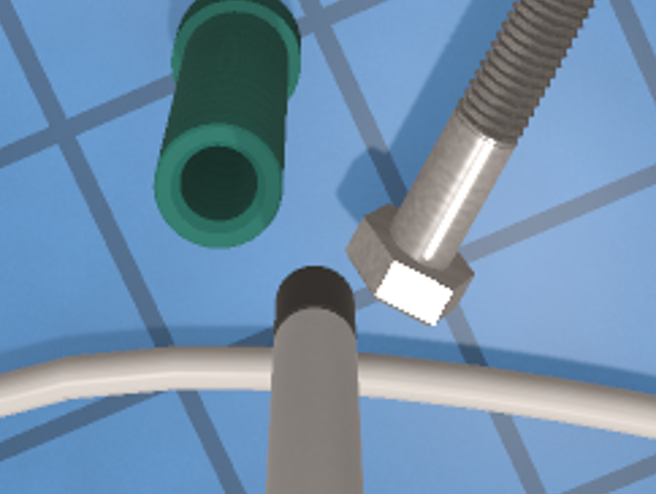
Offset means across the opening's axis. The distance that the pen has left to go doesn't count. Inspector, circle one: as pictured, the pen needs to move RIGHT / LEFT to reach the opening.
Left
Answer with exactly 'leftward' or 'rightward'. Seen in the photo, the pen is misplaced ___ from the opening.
rightward
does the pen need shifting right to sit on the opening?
no
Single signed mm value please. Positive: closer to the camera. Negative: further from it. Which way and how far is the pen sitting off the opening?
-9.9
